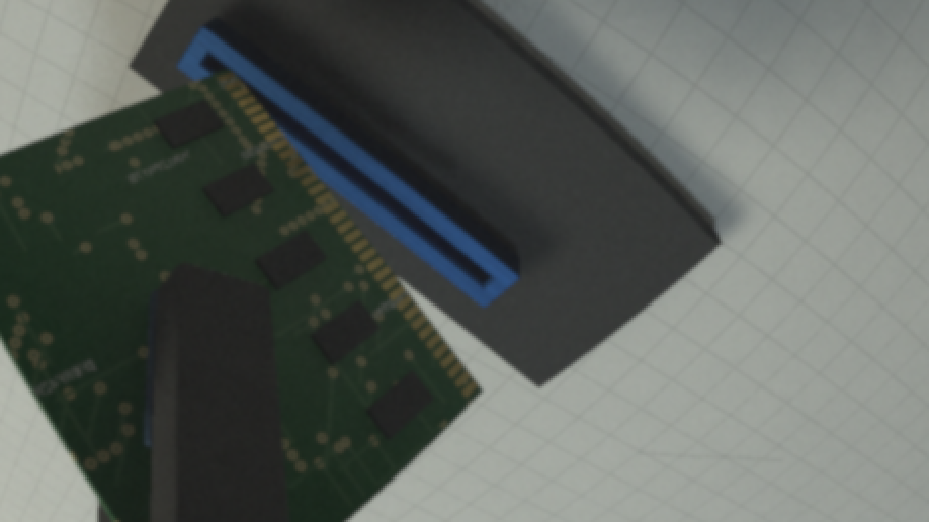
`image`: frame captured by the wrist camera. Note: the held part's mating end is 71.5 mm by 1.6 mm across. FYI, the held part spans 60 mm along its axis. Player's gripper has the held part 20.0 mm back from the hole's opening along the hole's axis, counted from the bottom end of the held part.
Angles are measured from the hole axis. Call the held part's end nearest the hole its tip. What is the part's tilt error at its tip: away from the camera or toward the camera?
The tip is off by 10.6° toward the camera.
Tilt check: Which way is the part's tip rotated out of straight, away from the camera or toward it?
The tip is rotated 10.6° toward the camera.
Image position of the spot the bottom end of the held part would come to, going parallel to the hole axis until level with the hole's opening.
[372, 171]
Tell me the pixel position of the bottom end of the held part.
[352, 224]
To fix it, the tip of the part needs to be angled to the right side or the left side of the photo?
It needs to be angled to the left side.
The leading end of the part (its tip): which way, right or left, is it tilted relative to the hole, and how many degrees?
Right, 26.8°
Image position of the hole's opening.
[353, 173]
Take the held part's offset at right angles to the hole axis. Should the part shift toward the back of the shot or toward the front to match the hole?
Toward the back
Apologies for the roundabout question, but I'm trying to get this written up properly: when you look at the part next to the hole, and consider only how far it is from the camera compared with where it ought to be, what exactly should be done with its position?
Move it farther from the camera
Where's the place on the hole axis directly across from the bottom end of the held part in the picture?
[330, 226]
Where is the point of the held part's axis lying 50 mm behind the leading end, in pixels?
[101, 373]
